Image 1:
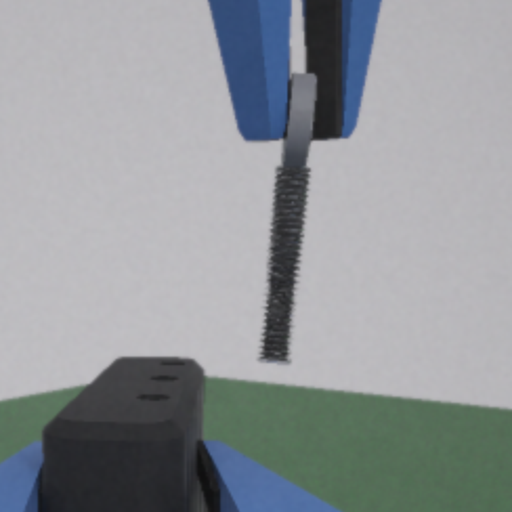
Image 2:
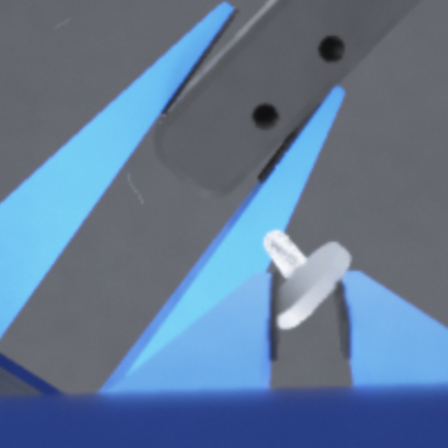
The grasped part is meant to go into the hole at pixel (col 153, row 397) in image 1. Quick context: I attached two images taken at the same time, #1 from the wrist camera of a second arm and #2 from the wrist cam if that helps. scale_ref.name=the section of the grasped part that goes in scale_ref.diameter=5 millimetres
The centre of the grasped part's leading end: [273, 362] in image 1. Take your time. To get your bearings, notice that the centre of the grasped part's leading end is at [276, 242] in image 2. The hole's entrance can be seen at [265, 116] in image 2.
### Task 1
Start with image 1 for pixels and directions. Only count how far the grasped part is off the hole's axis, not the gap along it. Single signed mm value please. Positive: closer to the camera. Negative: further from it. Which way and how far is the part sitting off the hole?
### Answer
17.0

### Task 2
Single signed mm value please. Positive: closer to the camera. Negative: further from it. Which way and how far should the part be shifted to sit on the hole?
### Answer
-17.0

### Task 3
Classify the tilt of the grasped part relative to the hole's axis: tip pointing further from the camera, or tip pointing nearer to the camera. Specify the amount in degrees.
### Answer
Nearer, 5°

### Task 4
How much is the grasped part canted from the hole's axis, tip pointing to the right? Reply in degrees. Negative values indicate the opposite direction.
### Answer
-4

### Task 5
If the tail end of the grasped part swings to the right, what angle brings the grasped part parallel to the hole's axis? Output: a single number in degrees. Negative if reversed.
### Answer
-4
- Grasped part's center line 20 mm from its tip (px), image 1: [288, 216]
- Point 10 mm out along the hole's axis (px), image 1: [154, 336]
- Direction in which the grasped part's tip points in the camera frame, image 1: [-0.08, 0.99, 0.10]
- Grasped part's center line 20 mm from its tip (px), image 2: [295, 266]
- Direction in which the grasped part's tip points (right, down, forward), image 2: [-0.19, -0.18, 0.97]
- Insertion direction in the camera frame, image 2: [-0.08, -0.19, 0.98]
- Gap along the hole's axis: 8.4 mm
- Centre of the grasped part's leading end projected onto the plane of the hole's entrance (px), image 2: [273, 232]
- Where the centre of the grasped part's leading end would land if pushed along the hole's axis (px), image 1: [272, 421]
